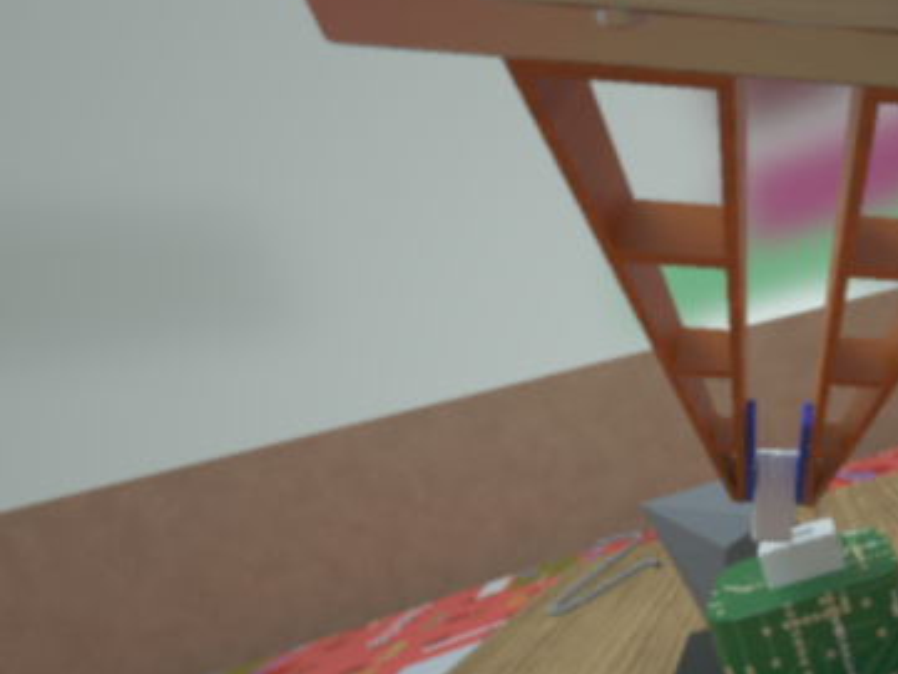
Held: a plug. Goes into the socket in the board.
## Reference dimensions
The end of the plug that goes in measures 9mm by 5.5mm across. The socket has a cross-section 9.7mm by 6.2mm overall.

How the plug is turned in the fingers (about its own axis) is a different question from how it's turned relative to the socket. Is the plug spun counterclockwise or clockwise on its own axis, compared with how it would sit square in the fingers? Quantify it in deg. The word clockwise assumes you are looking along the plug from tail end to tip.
Hard to tell from this view: somewhere between 15° clockwise and 16° counterclockwise. A closer look or another angle would help.
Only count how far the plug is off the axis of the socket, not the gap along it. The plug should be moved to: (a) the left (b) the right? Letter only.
b
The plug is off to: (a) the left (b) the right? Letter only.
a
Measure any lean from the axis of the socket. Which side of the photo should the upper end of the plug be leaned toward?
The left.
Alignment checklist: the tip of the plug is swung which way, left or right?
left
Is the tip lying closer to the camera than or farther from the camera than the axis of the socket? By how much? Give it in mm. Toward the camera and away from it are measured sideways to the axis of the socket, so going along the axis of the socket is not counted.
Unclear from this view: somewhere between 18.0 mm closer and 7.0 mm closer. I'd look again from closer, or from another side.
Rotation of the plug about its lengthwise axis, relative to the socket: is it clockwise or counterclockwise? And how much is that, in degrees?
Hard to tell from this view: probably between 5° clockwise and 26° counterclockwise. A closer look or another angle would help.
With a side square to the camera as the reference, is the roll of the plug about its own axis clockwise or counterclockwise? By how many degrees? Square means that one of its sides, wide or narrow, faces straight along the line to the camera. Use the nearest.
Can't tell exactly from this view: somewhere between 3° clockwise and 28° counterclockwise. I'd look again from closer, or from another side.
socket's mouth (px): (796, 534)
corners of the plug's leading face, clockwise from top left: (751, 536), (788, 536), (792, 542), (753, 541)
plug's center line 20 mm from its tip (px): (776, 454)
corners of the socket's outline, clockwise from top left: (777, 536), (813, 526), (814, 532), (777, 542)
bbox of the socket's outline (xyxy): [777, 526, 814, 542]
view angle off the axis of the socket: 76°
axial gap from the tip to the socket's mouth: 3.7 mm
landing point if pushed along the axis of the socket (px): (775, 554)
